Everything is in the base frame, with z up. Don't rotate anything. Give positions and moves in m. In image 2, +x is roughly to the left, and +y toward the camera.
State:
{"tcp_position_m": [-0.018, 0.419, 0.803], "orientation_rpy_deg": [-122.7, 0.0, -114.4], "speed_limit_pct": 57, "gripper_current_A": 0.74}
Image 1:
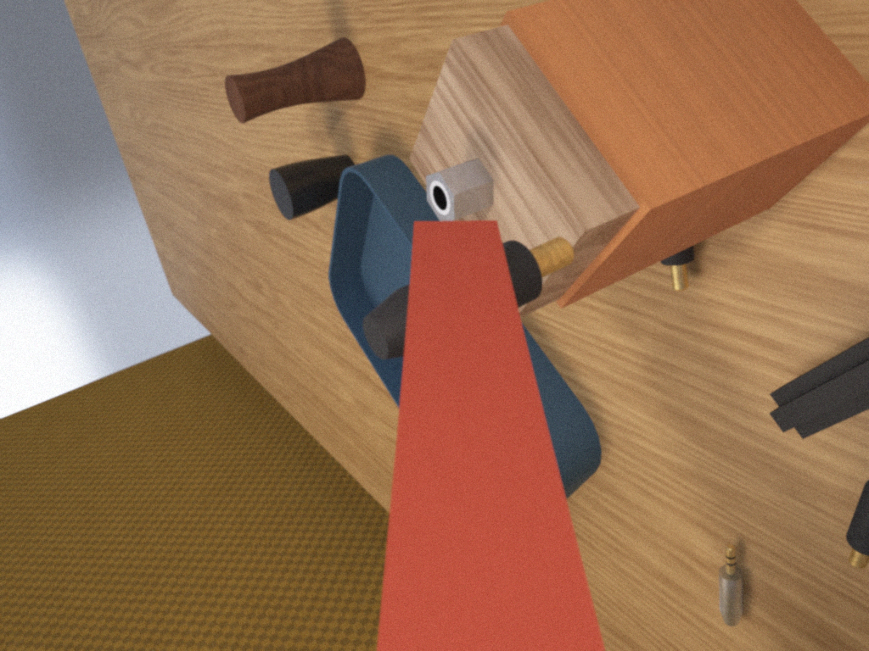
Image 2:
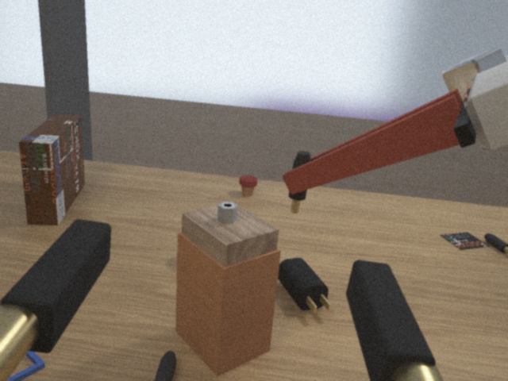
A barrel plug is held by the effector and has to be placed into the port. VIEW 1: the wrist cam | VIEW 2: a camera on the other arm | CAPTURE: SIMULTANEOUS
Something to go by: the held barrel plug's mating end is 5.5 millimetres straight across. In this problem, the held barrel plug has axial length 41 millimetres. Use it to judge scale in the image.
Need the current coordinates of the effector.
[-0.018, 0.419, 0.803]
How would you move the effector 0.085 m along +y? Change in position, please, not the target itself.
[0.000, 0.085, 0.000]
